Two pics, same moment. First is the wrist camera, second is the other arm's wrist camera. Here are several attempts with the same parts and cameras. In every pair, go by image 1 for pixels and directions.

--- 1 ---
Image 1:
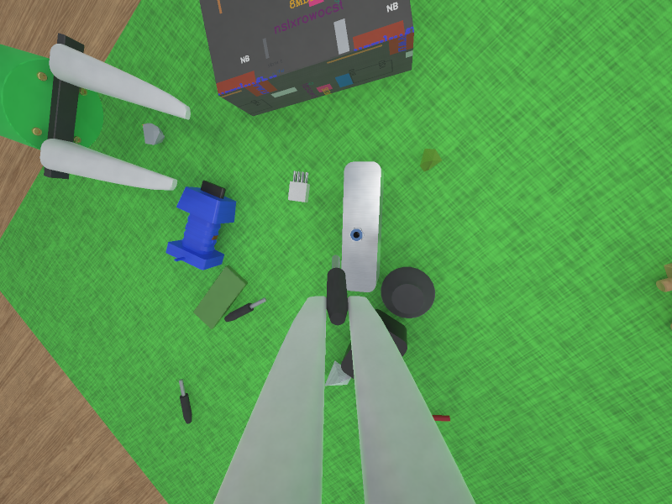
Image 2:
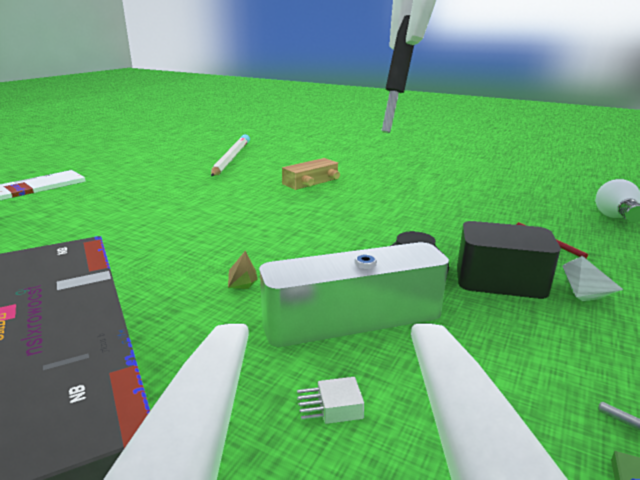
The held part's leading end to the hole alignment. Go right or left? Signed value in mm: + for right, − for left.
0.8
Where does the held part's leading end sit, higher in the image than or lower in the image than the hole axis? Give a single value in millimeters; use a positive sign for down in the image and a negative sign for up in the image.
5.8
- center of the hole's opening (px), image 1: [356, 234]
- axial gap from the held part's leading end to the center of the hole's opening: 61.2 mm

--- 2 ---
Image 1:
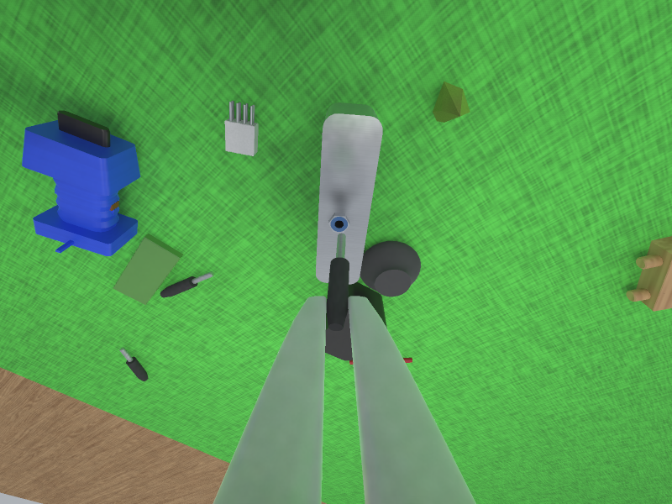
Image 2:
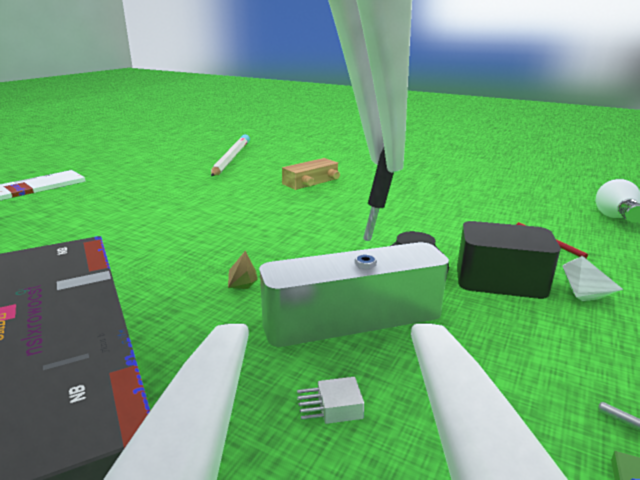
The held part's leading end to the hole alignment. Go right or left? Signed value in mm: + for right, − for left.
-1.4
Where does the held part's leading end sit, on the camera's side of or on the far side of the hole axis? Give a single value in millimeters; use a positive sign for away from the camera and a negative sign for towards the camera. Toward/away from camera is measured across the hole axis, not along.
0.7
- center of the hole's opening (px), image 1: [339, 224]
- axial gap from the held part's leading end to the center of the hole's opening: 9.5 mm
